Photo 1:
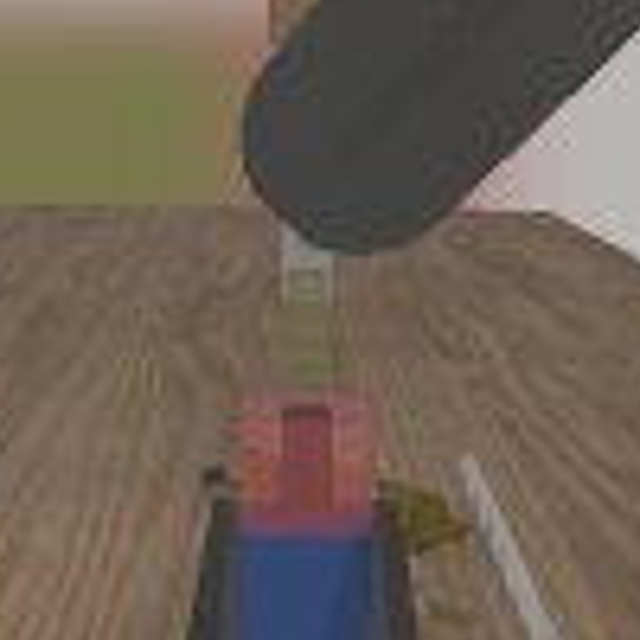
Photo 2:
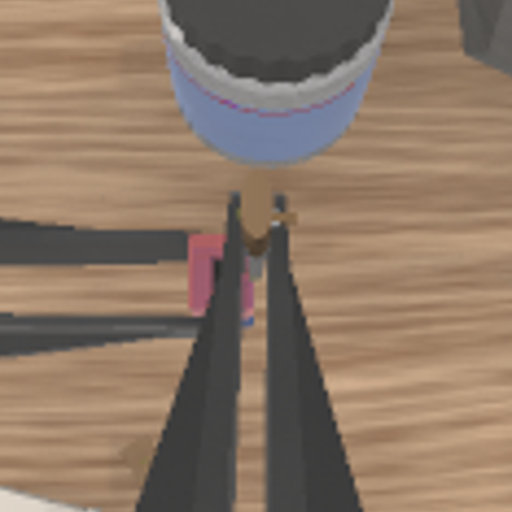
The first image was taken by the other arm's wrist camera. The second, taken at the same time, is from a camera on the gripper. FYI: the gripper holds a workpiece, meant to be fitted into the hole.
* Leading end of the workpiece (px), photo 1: (305, 395)
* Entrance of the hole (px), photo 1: (307, 410)
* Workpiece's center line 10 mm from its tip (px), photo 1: (307, 298)
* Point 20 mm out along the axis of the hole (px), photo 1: (310, 207)
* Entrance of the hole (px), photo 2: (220, 272)
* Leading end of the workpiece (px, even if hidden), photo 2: (255, 270)
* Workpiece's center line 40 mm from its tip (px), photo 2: (256, 219)
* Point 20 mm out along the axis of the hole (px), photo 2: (216, 250)
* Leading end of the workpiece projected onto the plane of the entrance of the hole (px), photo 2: (255, 270)
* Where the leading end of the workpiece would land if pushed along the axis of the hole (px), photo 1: (305, 396)

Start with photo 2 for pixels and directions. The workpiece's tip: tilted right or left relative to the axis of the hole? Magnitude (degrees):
0.0°

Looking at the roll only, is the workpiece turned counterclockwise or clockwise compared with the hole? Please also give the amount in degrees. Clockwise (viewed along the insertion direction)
Can't tell exactly from this view: somewhere between 12.0° clockwise and 26.0° counterclockwise. A closer look or another angle would help.

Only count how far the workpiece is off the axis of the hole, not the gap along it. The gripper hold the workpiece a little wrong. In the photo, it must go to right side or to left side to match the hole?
Left side

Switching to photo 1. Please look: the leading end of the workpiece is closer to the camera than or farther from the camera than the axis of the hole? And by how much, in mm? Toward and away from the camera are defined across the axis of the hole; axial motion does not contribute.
Farther, 6 mm

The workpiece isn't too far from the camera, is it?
Yes, it is.
